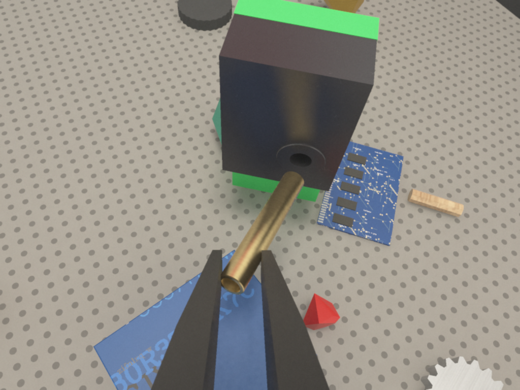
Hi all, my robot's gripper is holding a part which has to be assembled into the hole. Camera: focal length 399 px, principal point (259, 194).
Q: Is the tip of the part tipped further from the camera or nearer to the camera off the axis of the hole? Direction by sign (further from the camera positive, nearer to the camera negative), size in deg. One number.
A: 15
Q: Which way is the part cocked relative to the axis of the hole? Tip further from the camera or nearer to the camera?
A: further
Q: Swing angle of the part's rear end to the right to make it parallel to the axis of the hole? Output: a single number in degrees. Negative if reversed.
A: 14
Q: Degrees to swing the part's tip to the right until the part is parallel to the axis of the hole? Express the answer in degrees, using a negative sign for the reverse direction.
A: -14
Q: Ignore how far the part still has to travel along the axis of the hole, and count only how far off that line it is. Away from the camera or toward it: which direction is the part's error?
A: Away from the camera.
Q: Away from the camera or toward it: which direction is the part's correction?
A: Toward the camera.
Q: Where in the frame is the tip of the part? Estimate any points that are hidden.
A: (293, 180)
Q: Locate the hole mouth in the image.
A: (300, 160)
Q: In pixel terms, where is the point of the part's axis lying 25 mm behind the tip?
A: (274, 212)
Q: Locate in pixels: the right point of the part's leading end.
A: (303, 184)
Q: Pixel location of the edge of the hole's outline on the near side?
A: (301, 153)
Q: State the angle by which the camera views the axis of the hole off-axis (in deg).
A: 54
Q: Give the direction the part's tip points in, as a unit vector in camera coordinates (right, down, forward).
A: [0.41, -0.62, 0.67]
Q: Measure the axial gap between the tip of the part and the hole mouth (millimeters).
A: 11.8
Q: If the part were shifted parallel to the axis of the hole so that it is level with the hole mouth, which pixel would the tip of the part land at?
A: (296, 161)
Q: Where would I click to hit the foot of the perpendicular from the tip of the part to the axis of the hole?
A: (297, 179)
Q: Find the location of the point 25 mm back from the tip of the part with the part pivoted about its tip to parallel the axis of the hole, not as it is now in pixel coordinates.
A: (285, 224)
